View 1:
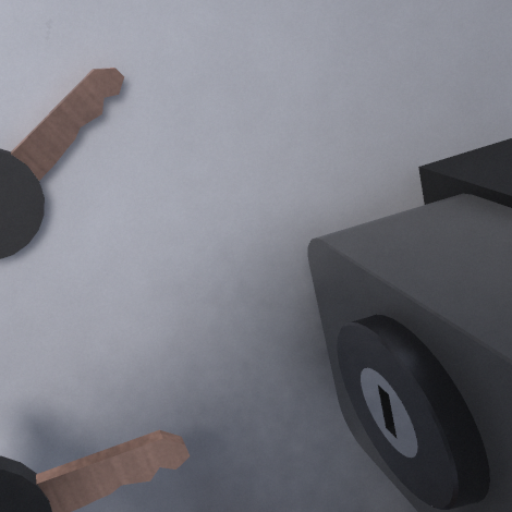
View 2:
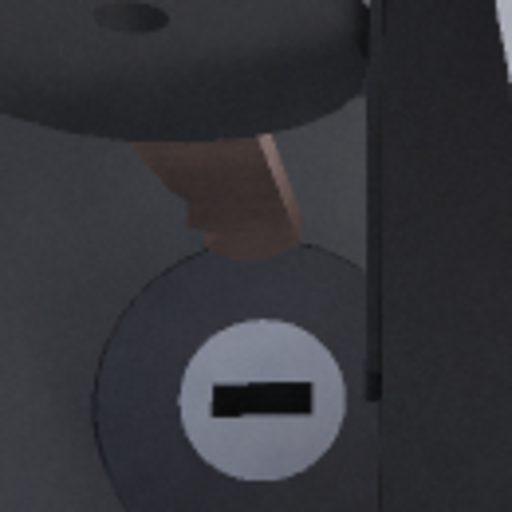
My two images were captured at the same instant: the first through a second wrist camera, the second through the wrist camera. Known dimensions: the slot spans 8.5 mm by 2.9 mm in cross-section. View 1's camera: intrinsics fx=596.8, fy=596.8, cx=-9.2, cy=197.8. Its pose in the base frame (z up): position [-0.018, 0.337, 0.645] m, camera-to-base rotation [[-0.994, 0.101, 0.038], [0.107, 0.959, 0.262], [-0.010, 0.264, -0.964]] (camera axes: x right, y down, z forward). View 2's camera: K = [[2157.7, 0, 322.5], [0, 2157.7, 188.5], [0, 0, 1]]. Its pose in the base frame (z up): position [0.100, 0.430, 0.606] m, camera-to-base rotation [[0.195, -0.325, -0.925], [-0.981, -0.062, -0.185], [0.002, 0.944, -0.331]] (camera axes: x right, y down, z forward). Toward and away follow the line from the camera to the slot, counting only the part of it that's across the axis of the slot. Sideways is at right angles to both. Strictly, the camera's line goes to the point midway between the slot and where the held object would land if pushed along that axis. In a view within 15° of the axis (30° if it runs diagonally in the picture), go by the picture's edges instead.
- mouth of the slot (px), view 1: (387, 411)
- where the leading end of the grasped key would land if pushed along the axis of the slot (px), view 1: (373, 394)
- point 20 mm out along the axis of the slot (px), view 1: (262, 445)
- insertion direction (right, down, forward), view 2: [0.02, 0.33, 0.94]
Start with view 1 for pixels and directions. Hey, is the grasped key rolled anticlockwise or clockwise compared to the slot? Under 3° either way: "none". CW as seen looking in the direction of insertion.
none
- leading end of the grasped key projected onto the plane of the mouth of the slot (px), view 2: (270, 358)
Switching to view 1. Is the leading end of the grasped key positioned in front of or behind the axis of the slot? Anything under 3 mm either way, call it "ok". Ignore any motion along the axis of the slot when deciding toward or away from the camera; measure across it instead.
ok
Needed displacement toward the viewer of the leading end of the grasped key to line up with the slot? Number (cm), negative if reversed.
+0.2
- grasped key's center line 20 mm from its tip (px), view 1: (75, 485)
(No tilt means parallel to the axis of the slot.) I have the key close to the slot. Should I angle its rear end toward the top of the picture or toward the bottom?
Top
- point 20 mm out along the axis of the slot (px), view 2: (249, 336)
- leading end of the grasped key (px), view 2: (250, 243)
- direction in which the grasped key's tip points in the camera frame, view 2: [0.11, 0.33, 0.94]
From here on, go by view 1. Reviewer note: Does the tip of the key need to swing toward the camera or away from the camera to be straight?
The tip needs to swing 3° away from the camera.
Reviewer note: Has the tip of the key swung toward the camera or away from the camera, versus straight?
The tip has swung 3° toward the camera.
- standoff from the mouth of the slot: 3.1 cm
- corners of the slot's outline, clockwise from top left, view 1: (377, 383), (389, 394), (397, 439), (386, 427)
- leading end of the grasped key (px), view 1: (185, 446)
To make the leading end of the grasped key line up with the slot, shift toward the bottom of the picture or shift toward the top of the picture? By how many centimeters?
0.3 cm down
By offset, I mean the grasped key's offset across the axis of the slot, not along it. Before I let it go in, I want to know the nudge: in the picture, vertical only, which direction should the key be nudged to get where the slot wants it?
Down
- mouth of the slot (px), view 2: (262, 399)
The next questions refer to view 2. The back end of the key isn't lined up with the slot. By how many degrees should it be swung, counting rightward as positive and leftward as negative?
+5°
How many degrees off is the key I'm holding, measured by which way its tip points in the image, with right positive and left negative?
5°
